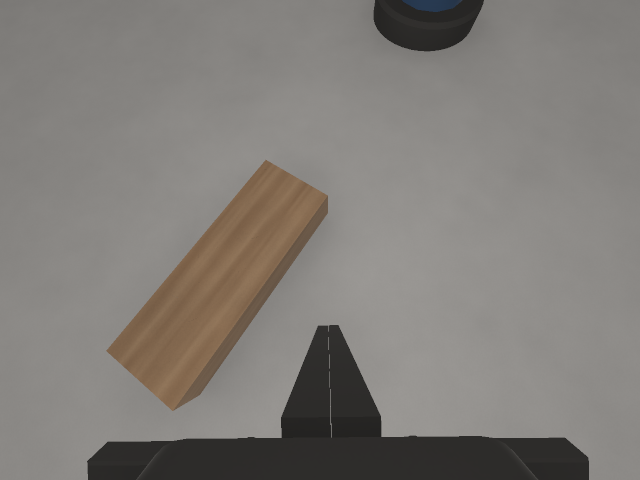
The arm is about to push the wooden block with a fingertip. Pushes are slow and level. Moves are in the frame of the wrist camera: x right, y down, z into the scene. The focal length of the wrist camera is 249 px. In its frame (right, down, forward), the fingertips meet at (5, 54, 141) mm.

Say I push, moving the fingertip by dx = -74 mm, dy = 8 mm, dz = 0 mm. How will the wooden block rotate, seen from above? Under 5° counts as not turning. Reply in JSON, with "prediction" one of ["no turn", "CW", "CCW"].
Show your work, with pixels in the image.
The push goes from (328, 335) to (197, 348).
In the image, it goes mostly left.
The center of mass is at (234, 271).
The push's line passes below the center of mass.
Pushing left, below the center of mass, turns it clockwise.
Answer: {"prediction": "CW"}

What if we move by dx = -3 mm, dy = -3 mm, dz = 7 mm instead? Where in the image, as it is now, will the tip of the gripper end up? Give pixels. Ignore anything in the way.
(322, 325)
